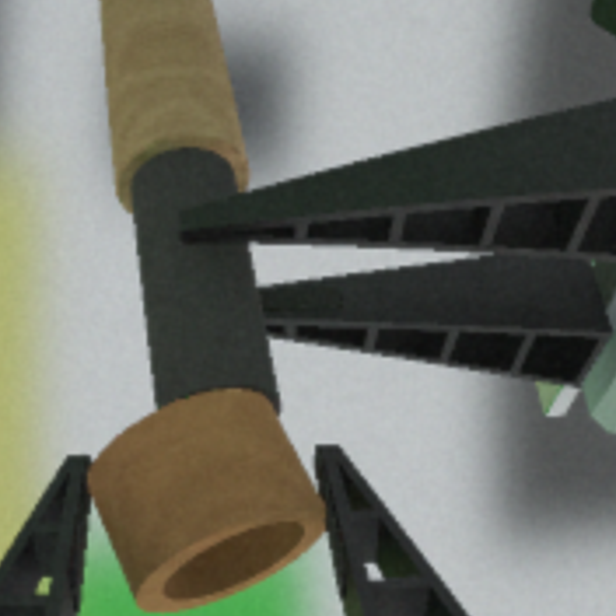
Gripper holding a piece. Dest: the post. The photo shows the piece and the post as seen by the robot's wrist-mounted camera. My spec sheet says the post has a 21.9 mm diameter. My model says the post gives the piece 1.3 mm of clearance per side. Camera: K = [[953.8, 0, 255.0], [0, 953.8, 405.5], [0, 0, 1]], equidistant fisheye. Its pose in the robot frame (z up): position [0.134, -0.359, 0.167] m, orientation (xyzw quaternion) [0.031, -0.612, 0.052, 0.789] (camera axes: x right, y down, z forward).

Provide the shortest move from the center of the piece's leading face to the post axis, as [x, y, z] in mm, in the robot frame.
[-2.6, 0.9, 8.2]
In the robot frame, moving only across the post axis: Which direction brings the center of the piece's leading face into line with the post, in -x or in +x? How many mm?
2.6 mm -x
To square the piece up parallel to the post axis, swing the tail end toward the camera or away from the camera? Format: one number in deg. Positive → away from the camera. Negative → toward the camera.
-1
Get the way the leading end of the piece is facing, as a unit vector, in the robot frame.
[-0.42, -0.86, -0.29]
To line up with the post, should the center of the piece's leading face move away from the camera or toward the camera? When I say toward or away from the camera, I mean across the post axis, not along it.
away
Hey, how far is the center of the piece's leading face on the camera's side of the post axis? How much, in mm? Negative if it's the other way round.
+4.6
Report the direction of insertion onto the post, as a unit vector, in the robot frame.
[-0.40, -0.92, -0.02]
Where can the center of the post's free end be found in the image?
(219, 417)
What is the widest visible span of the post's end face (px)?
125
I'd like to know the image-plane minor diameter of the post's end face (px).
60
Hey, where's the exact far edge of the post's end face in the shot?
(223, 445)
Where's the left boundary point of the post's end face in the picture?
(157, 426)
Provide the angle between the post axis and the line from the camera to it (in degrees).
61
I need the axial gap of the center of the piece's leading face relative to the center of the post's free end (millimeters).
7.4
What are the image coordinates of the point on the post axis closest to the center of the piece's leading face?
(226, 455)
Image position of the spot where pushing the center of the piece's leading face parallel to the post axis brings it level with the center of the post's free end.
(175, 410)
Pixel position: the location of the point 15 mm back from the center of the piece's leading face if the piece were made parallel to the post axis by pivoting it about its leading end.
(192, 532)
